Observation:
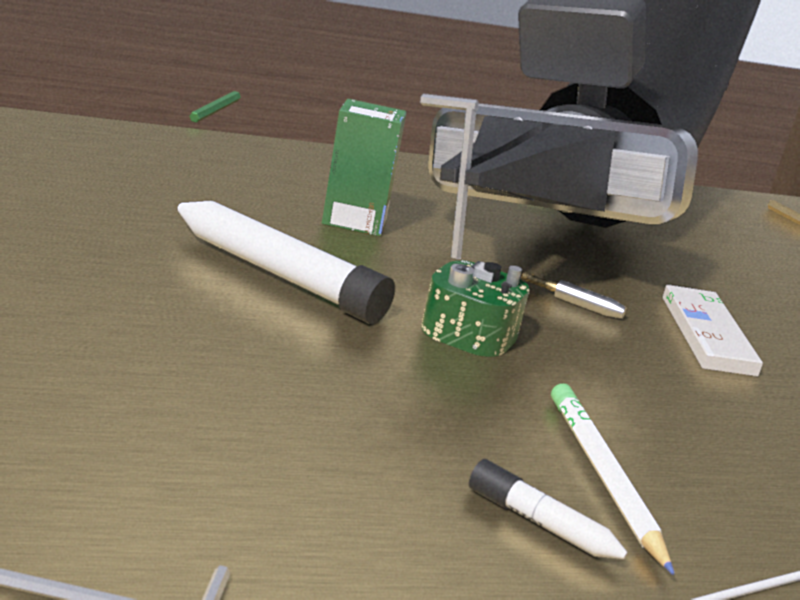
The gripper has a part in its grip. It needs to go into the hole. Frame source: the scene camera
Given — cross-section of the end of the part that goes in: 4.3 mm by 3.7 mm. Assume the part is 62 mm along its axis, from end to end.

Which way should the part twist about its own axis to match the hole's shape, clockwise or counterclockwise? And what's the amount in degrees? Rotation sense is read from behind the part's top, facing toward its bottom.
Hard to tell from this view: probably between 34 degrees clockwise and 10 degrees counterclockwise. A closer look or another angle would help.
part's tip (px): [455, 257]
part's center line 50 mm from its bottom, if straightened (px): [481, 138]
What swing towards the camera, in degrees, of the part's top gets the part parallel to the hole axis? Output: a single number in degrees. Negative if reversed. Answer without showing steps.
12
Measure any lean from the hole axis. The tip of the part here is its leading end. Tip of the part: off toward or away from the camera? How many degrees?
Toward, 12°
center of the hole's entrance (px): [463, 269]
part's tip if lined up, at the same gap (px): [465, 255]
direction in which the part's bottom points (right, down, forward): [-0.09, 0.97, 0.23]
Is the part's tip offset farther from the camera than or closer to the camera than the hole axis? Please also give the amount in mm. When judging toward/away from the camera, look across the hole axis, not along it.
closer, 4.3 mm
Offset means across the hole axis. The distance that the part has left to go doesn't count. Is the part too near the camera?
Yes
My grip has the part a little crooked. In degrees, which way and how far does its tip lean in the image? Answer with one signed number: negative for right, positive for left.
-6°
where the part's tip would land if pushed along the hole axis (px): [453, 271]
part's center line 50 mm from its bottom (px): [468, 131]
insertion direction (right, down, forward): [-0.18, 0.89, 0.42]
